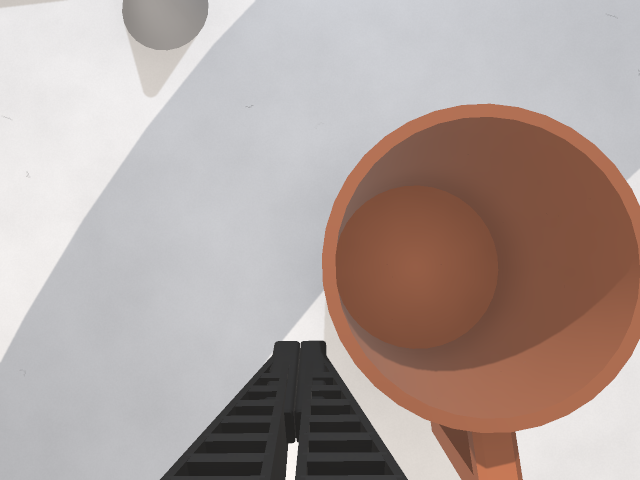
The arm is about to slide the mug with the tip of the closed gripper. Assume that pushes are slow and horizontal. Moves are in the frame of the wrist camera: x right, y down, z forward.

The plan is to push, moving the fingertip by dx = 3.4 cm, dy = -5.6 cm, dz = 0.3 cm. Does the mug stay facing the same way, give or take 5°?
No.
